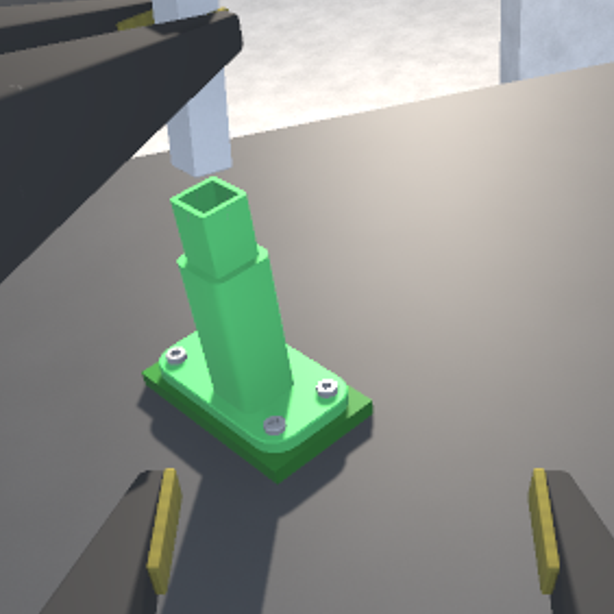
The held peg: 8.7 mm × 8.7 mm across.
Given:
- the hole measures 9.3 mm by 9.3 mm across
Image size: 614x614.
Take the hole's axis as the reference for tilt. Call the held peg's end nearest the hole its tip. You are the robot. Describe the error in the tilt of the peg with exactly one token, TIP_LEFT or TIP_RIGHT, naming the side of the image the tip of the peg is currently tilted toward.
TIP_LEFT
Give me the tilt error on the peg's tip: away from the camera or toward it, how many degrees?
Toward the camera, 7°
